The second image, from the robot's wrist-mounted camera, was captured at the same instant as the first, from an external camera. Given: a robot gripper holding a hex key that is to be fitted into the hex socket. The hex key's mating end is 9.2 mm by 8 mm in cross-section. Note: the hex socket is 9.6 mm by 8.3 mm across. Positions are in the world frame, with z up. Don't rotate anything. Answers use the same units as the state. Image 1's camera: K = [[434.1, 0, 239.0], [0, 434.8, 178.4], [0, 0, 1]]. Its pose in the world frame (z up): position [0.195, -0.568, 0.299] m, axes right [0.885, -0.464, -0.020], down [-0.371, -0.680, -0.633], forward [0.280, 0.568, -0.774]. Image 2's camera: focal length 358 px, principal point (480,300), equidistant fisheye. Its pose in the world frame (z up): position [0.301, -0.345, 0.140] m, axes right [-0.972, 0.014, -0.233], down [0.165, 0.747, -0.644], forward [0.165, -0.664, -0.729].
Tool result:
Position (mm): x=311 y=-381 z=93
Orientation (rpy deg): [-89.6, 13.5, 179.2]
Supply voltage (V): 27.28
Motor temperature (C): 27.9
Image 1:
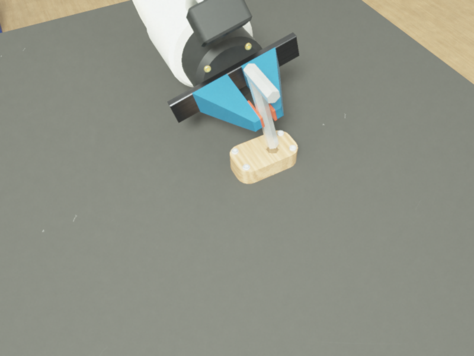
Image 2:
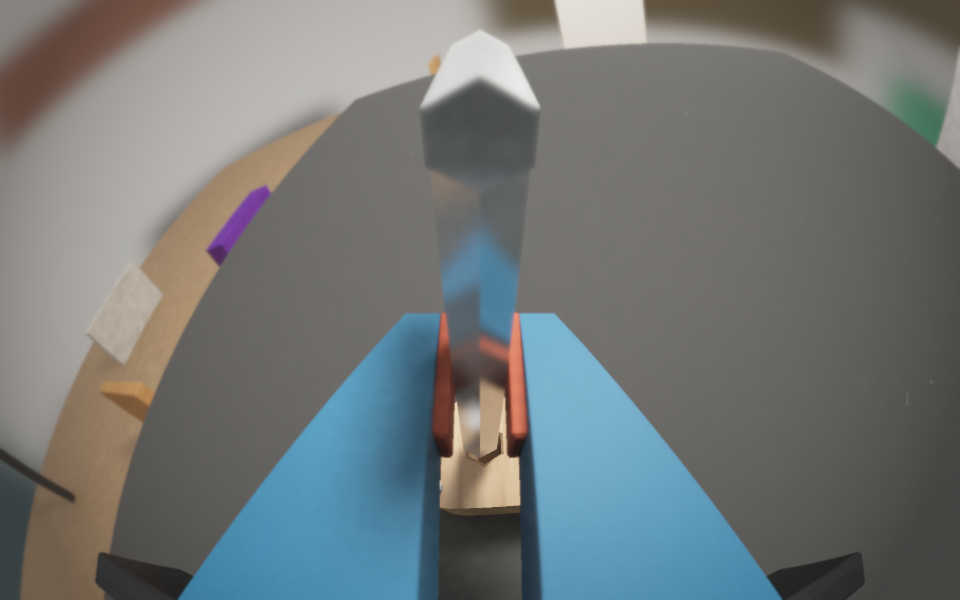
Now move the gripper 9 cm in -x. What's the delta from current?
x=-90 y=0 z=0
